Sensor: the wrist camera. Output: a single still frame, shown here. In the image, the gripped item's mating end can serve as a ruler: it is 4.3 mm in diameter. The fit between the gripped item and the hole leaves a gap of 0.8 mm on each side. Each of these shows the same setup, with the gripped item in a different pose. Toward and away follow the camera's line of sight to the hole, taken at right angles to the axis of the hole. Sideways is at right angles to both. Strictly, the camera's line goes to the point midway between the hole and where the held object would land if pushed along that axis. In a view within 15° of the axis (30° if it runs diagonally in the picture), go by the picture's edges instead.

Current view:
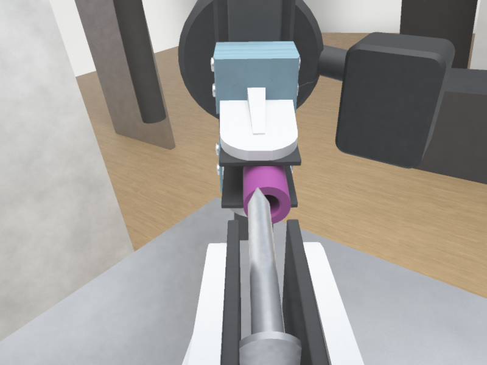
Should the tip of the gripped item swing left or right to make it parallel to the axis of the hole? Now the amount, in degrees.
0 degrees

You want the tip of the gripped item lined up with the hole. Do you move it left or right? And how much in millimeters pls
right, 2 mm

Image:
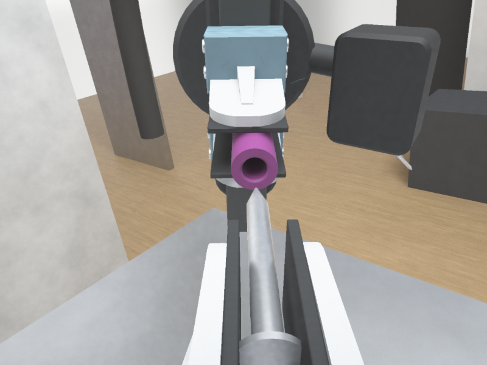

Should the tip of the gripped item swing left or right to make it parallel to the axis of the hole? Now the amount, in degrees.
0 degrees

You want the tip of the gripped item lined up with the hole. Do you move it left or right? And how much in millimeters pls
0 mm

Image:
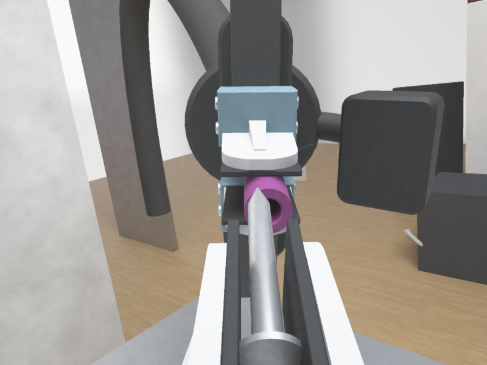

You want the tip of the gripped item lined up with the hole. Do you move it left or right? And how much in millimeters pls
right, 2 mm

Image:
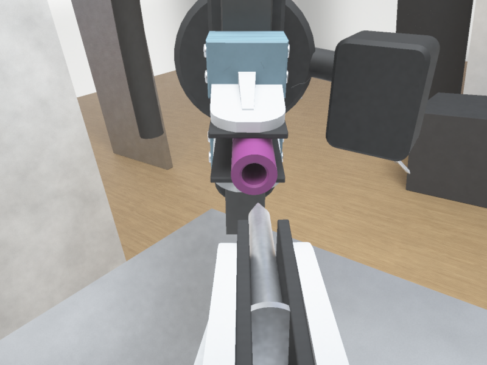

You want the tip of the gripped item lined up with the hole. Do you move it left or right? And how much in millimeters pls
0 mm

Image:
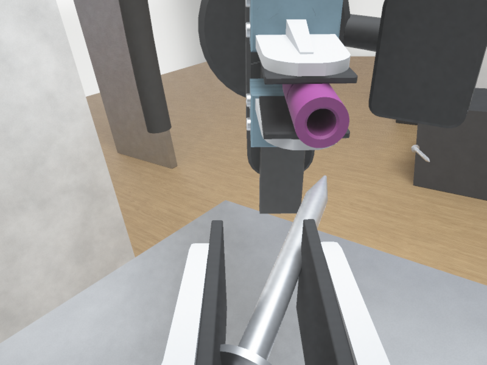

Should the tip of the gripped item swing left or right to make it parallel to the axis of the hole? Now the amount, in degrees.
left, 27 degrees

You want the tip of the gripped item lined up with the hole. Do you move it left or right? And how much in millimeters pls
right, 3 mm

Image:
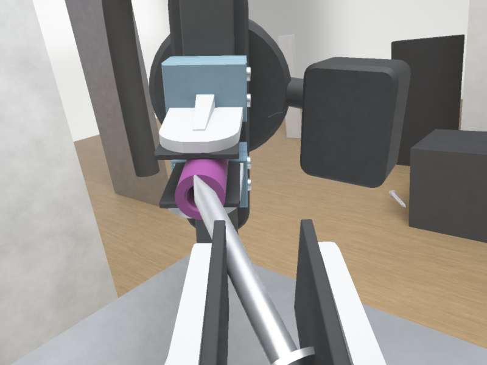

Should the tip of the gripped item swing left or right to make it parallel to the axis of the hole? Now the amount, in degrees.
right, 27 degrees

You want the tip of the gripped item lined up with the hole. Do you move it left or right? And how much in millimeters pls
right, 2 mm

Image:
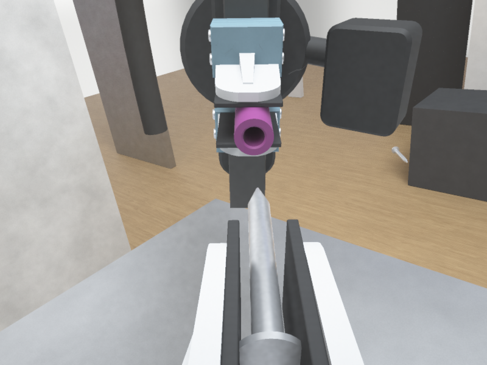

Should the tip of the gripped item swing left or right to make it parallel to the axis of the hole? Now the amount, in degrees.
0 degrees

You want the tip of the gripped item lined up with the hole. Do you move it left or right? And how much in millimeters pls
0 mm

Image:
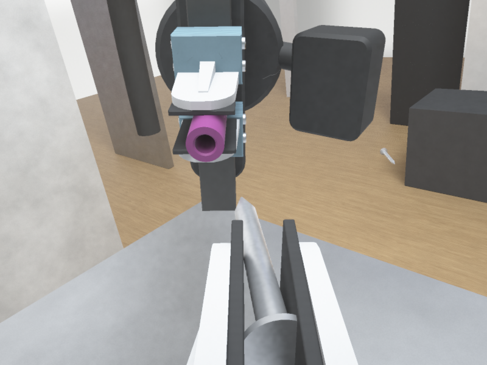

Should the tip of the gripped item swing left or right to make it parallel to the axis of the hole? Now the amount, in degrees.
right, 6 degrees

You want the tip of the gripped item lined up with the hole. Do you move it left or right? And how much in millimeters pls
left, 10 mm
